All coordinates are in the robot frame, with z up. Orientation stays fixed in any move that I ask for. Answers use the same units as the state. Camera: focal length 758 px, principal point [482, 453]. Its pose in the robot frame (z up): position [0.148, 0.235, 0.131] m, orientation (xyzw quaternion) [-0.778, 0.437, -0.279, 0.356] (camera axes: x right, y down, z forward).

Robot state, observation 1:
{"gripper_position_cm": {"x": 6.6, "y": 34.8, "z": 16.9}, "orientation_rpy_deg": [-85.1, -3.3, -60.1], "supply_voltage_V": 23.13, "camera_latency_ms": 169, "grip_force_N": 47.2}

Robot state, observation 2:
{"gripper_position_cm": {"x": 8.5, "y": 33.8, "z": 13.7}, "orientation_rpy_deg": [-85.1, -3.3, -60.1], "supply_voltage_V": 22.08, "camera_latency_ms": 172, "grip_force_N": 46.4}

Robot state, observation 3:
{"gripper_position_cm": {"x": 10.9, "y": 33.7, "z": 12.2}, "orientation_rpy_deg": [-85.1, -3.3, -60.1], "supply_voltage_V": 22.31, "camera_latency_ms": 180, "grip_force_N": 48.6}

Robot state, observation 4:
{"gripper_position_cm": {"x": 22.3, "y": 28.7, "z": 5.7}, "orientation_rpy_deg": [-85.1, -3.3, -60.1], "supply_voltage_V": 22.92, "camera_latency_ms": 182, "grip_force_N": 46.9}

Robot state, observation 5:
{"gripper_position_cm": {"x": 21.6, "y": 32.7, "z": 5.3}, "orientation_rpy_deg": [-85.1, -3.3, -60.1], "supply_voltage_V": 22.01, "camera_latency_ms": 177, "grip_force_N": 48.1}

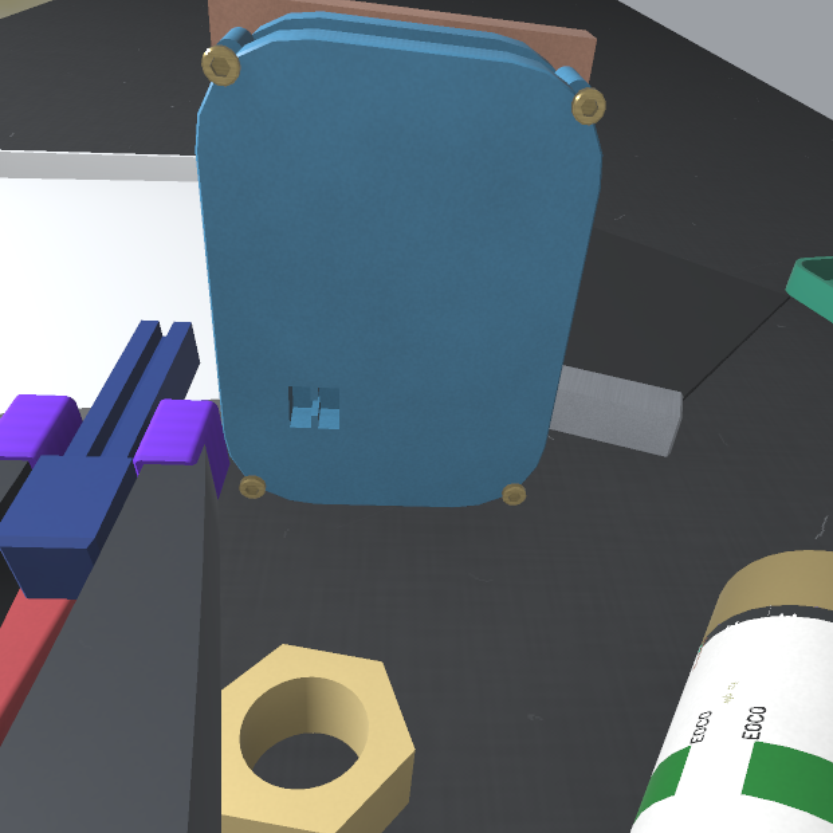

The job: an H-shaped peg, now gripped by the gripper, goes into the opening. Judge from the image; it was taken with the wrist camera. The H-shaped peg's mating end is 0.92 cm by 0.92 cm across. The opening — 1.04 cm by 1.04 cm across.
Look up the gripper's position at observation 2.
{"x": 8.5, "y": 33.8, "z": 13.7}
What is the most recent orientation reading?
[-85.1, -3.3, -60.1]
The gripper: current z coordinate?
5.3 cm
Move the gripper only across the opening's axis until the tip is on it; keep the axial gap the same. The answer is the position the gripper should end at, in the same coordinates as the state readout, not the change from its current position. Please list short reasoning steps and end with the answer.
Now at {"x": 21.6, "y": 32.7, "z": 5.3}
Move by {"x": 1.5, "y": -2.2, "z": -1.6}
x: 21.6 + 1.5 = 23.1
y: 32.7 - 2.2 = 30.5
z: 5.3 - 1.6 = 3.7
So: {"x": 23.1, "y": 30.5, "z": 3.7}
